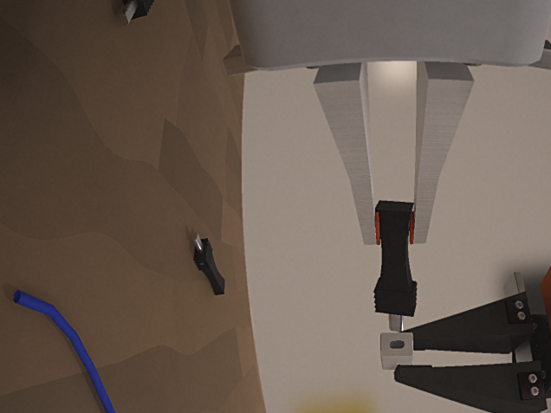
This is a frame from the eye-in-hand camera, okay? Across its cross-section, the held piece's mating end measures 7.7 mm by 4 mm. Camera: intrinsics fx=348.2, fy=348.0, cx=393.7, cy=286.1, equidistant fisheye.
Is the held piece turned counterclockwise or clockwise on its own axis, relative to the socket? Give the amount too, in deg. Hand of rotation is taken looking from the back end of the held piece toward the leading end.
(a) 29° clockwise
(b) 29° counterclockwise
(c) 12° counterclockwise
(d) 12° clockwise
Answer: d
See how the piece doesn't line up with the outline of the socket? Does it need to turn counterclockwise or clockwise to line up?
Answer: counterclockwise
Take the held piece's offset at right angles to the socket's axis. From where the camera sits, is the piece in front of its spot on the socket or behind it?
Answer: behind
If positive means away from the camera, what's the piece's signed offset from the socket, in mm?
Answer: +4.1 mm
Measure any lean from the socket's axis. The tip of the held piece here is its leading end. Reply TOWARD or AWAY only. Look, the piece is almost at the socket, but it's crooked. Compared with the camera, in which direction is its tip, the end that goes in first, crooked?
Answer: TOWARD
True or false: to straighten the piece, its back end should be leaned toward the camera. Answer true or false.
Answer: true
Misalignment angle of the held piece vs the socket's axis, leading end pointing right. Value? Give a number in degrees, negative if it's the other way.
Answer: 0
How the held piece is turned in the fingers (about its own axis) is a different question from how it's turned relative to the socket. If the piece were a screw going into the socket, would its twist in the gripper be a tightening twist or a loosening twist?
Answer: It would be a tightening twist of 12 degrees.
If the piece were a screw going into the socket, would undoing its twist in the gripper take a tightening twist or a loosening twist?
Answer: It would take a loosening twist of 12 degrees.
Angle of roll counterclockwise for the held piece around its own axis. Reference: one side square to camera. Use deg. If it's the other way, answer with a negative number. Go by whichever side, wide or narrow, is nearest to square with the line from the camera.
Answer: -12
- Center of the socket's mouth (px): [396, 344]
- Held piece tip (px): [396, 328]
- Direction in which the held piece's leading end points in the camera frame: [0.01, 0.78, 0.63]
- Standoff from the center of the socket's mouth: 1.25 cm
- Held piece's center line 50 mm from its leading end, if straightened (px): [395, 279]
